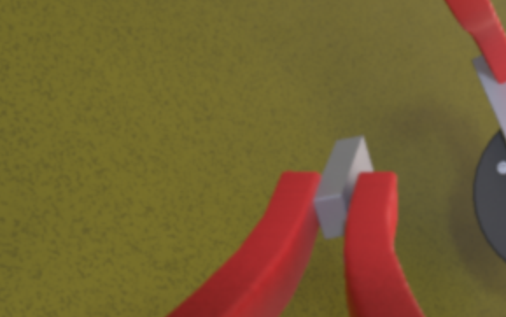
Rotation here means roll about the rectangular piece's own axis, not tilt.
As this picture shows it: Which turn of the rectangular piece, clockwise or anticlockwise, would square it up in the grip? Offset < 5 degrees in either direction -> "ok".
Clockwise
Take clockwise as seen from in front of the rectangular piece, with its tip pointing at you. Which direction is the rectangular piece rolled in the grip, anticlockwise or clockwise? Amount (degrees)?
Clockwise, 13 degrees
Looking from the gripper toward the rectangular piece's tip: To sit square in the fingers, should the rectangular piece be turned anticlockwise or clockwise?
Clockwise
